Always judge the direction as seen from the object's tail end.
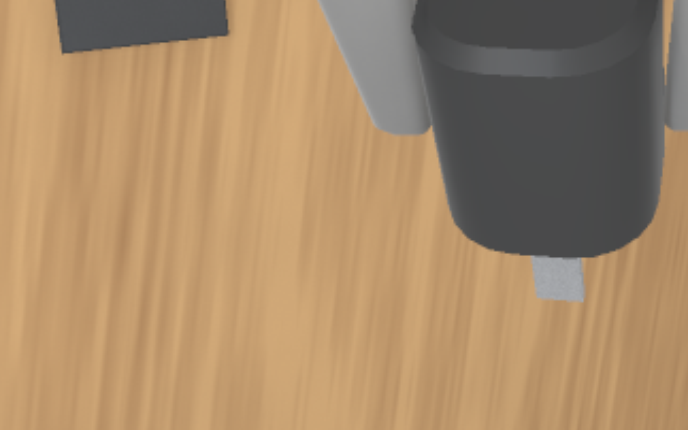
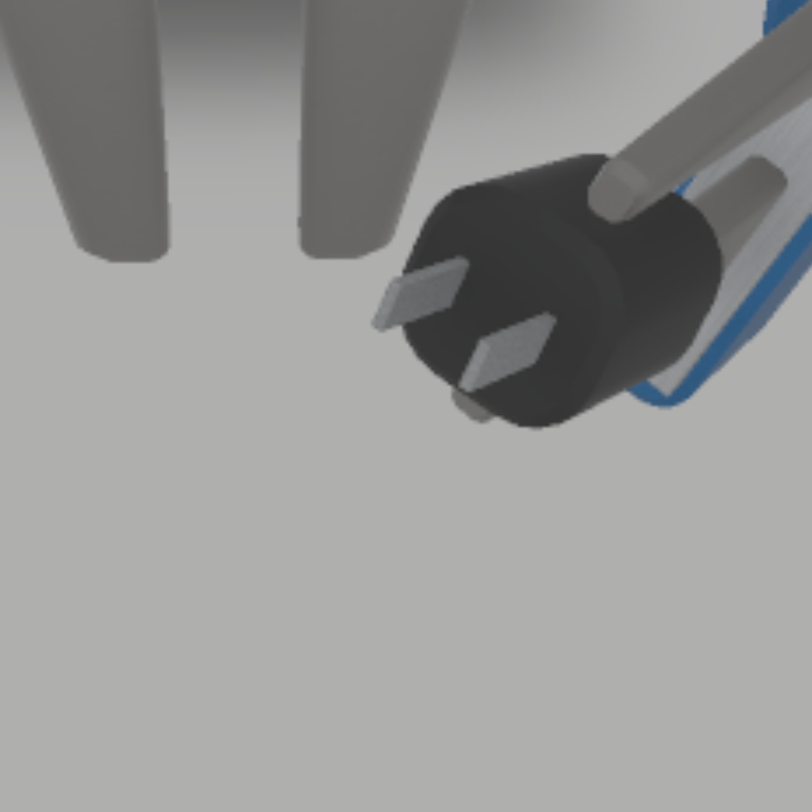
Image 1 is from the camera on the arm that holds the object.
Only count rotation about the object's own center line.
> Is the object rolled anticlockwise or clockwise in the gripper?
Clockwise

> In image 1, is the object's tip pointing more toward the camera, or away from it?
Away
